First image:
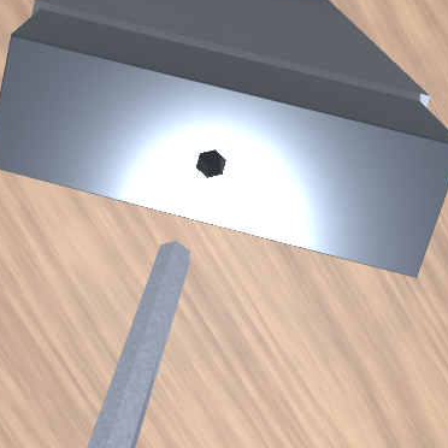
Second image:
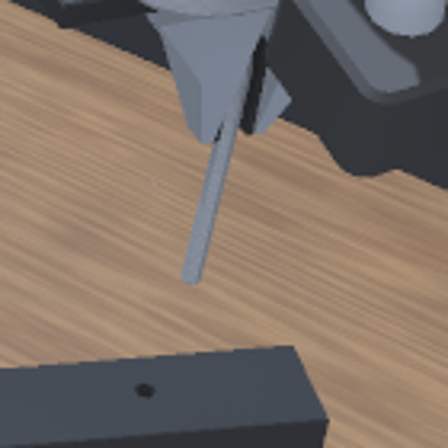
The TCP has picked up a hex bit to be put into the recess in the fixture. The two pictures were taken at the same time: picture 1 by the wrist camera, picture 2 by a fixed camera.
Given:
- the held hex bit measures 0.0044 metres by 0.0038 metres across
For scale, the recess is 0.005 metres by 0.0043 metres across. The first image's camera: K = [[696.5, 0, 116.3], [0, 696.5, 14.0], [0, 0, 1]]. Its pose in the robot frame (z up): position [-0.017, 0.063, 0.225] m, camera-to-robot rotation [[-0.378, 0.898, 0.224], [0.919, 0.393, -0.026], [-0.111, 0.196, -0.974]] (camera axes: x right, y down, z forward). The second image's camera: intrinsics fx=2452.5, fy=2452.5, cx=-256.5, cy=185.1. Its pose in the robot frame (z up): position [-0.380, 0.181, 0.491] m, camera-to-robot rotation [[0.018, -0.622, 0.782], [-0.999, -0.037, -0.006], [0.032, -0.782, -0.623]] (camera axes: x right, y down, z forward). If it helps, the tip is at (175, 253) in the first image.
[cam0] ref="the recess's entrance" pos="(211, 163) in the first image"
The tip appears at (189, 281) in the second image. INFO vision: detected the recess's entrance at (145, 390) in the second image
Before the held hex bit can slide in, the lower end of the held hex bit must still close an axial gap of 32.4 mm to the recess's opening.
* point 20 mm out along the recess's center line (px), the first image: (213, 219)
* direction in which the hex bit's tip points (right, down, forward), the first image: [0.29, -0.36, 0.89]
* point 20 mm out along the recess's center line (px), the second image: (157, 324)
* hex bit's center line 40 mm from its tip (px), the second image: (230, 114)
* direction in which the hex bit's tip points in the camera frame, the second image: [-0.14, 0.90, 0.42]
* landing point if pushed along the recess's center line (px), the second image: (169, 389)
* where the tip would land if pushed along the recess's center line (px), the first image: (180, 154)

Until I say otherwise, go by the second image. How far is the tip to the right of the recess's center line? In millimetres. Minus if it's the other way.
+5.1

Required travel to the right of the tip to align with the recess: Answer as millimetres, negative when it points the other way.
-5.1

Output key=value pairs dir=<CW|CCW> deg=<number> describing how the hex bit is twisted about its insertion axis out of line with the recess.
dir=CCW deg=10.6

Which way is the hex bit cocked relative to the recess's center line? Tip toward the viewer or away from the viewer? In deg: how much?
toward, 14.8 deg

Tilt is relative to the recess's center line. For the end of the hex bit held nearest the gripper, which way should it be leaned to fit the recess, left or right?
left

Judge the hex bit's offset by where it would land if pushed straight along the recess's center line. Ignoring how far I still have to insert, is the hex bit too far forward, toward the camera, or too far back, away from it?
It's too far back.

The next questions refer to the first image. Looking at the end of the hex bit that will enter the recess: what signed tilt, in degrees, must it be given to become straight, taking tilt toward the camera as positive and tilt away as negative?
-10.3°

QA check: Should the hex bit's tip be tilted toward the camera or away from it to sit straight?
The tip should be tilted 10.3° away from the camera.
